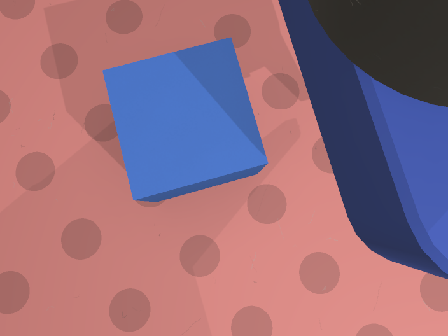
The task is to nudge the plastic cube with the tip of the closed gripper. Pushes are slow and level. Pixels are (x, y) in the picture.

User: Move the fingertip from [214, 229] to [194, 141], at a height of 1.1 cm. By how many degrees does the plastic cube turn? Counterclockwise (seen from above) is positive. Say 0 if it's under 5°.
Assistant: 0
